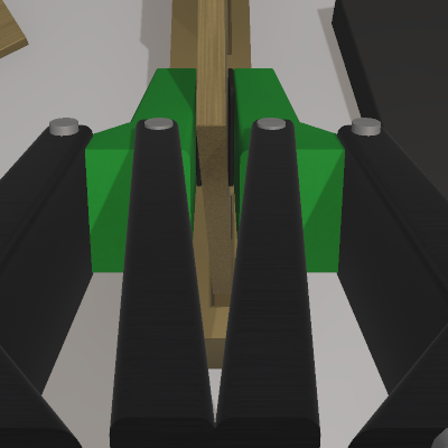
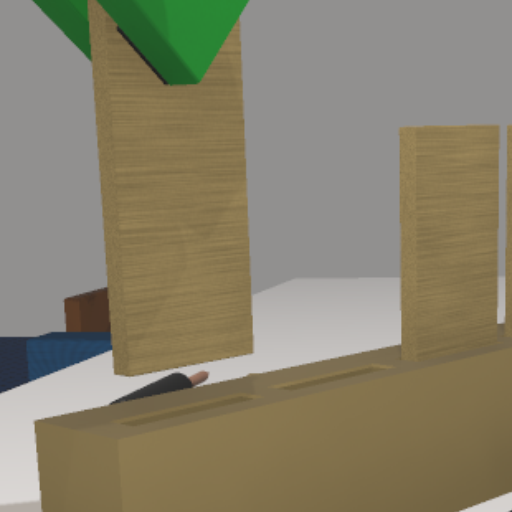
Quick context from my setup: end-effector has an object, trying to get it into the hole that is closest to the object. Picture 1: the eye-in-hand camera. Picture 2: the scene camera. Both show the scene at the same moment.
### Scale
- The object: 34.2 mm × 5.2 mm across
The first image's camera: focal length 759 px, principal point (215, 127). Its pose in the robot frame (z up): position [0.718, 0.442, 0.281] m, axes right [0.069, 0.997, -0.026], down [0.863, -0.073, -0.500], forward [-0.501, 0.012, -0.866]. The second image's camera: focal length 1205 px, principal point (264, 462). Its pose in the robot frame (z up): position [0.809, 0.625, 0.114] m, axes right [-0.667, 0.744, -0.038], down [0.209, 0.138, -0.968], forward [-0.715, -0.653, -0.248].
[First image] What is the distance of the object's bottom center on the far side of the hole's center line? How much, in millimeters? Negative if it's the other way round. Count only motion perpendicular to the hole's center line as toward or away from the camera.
-0.5

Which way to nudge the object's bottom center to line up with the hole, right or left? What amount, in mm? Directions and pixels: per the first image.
left, 0.2 mm

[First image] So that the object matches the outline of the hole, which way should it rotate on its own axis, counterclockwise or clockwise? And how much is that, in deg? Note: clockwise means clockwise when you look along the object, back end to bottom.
0°
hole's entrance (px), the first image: (221, 247)
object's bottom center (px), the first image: (222, 237)
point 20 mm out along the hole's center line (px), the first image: (220, 222)
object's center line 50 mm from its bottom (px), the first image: (217, 158)
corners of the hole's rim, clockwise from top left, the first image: (211, 194), (231, 194), (233, 304), (210, 304)
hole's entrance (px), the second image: (190, 408)
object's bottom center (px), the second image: (186, 363)
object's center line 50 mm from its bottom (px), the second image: (172, 117)
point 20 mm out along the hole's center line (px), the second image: (185, 314)
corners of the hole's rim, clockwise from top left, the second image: (114, 421), (240, 393), (260, 396), (133, 425)
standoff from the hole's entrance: 9.8 mm
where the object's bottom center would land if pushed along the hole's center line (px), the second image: (189, 409)
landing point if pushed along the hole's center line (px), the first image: (222, 249)
